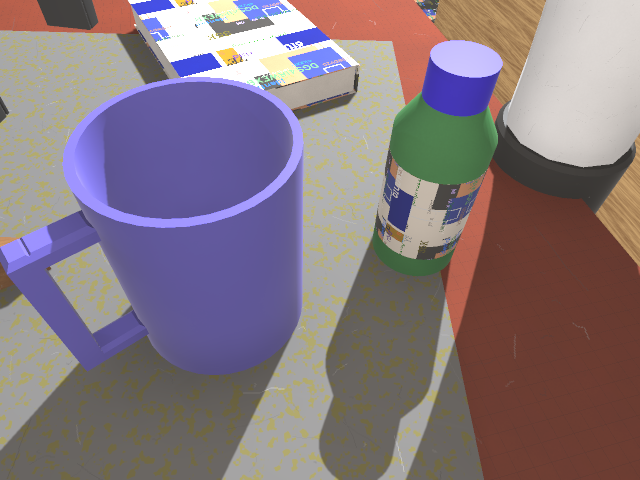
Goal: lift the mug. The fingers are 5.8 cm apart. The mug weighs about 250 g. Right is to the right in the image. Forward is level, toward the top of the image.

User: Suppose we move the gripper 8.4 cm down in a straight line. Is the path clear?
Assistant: Yes
